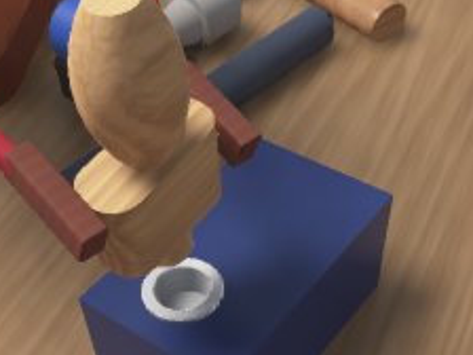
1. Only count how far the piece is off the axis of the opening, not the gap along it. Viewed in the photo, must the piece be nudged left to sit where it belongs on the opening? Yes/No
No

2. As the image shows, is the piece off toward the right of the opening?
No

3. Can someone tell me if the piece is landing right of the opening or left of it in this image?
It's landing left of it.

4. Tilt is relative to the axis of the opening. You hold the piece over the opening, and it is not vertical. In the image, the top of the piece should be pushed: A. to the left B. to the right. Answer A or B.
B

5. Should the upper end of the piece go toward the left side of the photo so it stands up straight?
No

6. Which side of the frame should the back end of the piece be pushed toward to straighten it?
Right

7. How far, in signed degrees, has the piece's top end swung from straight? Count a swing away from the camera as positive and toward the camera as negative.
-6.1°
